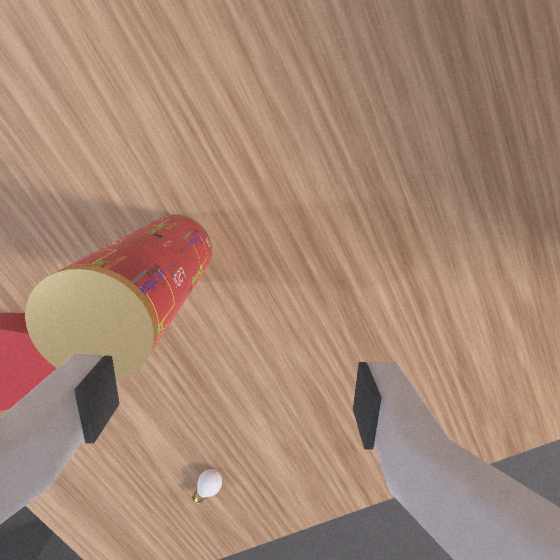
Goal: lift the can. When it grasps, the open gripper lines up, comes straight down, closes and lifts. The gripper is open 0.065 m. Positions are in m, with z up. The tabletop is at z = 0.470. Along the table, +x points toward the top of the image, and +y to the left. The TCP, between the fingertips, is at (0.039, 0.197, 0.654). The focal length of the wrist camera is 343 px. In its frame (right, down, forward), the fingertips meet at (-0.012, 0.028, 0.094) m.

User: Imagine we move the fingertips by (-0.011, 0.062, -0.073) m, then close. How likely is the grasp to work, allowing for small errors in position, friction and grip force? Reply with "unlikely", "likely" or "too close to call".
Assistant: too close to call

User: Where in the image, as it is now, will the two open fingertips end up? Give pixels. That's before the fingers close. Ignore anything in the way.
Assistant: (58, 307) and (193, 310)

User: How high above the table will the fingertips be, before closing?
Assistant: 0.111 m
